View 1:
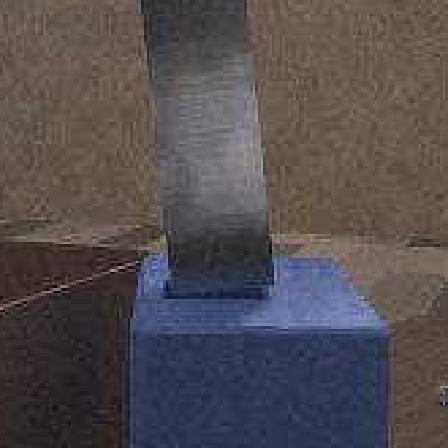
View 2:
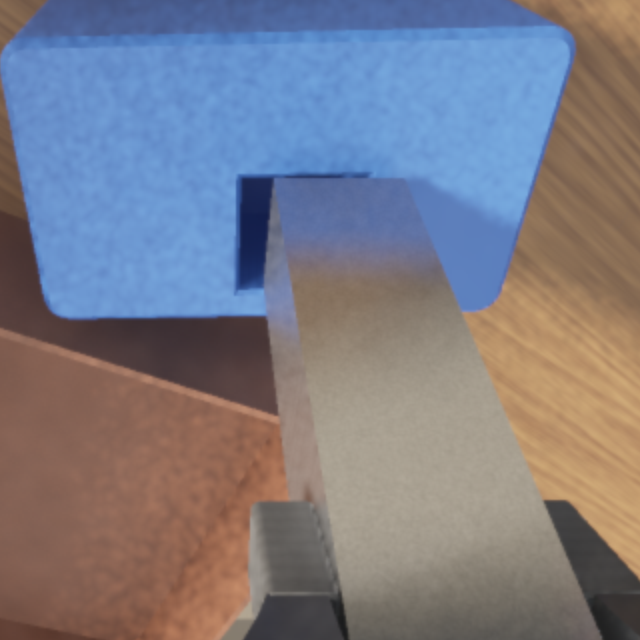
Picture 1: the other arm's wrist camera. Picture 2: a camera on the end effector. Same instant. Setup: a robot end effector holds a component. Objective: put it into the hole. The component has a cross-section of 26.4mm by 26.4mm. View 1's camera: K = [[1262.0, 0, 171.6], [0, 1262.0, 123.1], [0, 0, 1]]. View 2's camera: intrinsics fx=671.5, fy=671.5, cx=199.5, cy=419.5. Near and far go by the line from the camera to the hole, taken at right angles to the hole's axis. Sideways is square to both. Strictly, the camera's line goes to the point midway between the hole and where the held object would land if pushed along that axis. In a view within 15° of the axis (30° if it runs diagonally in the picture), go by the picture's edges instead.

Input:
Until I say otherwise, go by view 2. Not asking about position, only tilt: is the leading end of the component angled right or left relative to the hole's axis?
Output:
Right
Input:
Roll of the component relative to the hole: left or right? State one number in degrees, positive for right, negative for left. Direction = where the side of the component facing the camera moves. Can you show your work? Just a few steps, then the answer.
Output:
Across its leading end, its midline runs from (268, 235) to (390, 235)
Matched to the hole, that would run from (267, 236) to (390, 234)
So it's rolled about 1° right
=> +1
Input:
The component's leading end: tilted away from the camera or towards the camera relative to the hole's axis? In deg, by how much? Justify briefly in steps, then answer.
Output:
If it were straight, the component would be seen about 28° from end-on
It's seen about 34° from end-on
Its tail end leans 34 - 28 = 6° away from the camera, so its leading end points towards the camera
=> Towards, 6°
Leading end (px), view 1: (222, 281)
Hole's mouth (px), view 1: (214, 288)
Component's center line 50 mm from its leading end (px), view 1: (203, 92)
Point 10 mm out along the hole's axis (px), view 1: (215, 251)
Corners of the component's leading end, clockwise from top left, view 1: (174, 277), (270, 267), (275, 285), (171, 295)
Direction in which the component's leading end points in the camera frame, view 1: [0.11, 0.99, 0.05]
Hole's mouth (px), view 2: (300, 237)
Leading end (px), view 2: (329, 235)
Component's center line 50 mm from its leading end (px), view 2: (370, 403)
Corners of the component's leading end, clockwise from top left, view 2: (273, 177), (404, 177), (378, 285), (263, 285)
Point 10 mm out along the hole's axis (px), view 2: (305, 259)
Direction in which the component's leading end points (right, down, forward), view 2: [-0.01, -0.74, 0.67]
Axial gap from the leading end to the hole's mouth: 3.1 mm
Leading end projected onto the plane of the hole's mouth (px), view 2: (327, 228)
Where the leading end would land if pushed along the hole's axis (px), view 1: (222, 292)
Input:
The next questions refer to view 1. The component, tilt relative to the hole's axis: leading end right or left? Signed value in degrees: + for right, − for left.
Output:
+7
